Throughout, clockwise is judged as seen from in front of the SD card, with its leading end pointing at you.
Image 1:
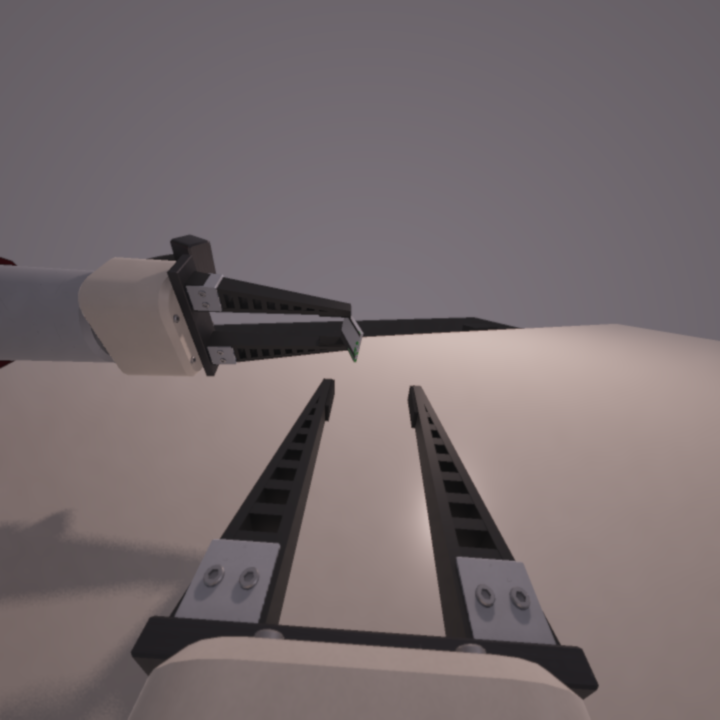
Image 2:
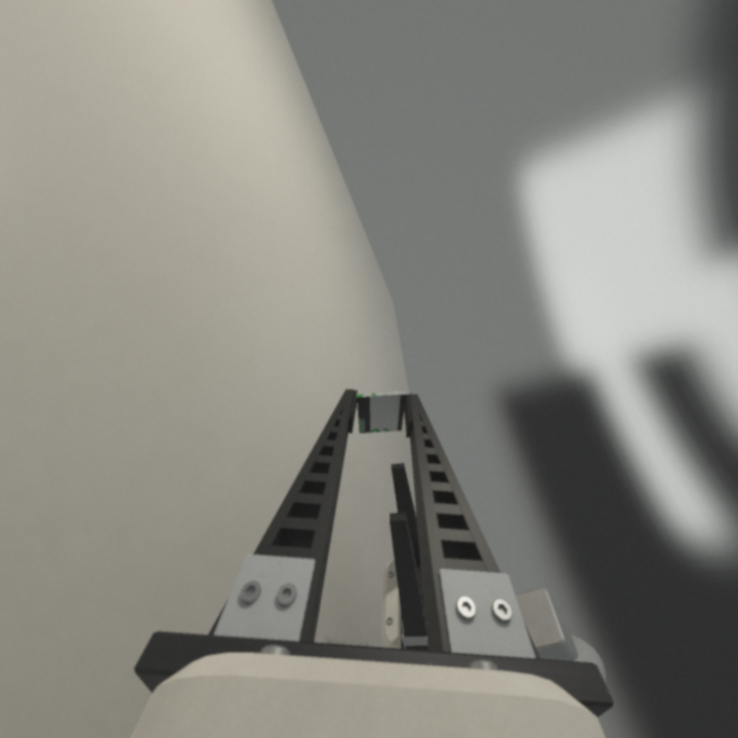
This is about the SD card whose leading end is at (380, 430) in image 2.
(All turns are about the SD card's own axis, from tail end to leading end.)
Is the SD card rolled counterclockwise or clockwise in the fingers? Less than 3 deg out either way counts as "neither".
clockwise
